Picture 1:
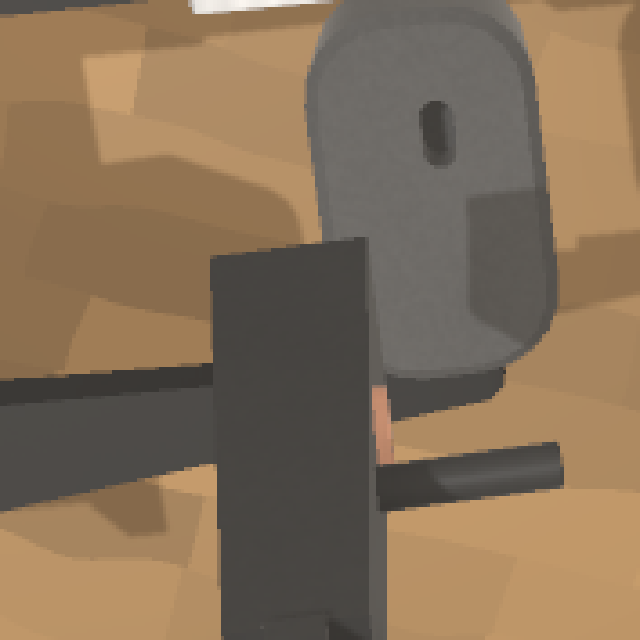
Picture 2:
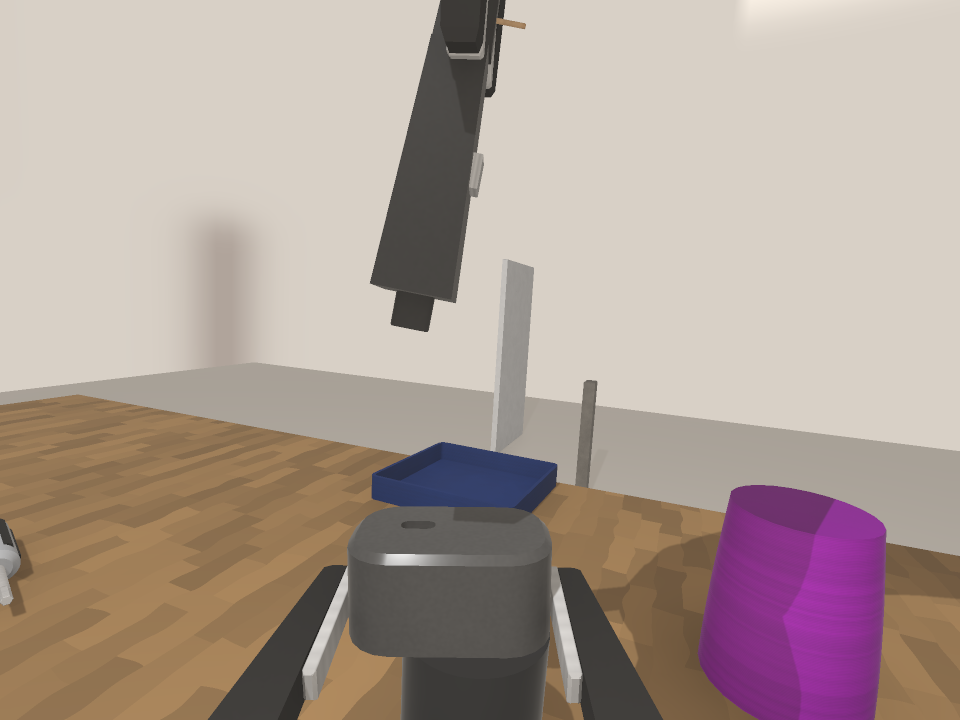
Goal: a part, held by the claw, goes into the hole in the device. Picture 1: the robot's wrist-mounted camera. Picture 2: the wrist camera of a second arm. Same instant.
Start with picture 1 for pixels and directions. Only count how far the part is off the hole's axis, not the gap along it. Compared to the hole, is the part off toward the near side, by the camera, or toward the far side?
Toward the far side, 2.2 mm.
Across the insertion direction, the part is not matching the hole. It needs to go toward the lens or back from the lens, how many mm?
Toward the lens, 2.2 mm.
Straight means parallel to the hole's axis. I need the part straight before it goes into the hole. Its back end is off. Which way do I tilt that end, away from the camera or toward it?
Toward the camera.
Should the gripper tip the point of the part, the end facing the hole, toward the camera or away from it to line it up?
Away from it
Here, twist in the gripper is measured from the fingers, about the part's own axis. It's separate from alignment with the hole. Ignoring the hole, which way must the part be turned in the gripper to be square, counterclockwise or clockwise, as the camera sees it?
It must be turned clockwise in the gripper.
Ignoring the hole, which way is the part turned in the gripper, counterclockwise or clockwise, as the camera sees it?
It's turned counterclockwise in the gripper.
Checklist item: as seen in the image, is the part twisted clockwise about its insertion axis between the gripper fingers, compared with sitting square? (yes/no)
No
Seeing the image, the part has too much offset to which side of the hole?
The left
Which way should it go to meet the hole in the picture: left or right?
Right
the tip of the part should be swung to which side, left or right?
right
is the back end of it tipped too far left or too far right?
right
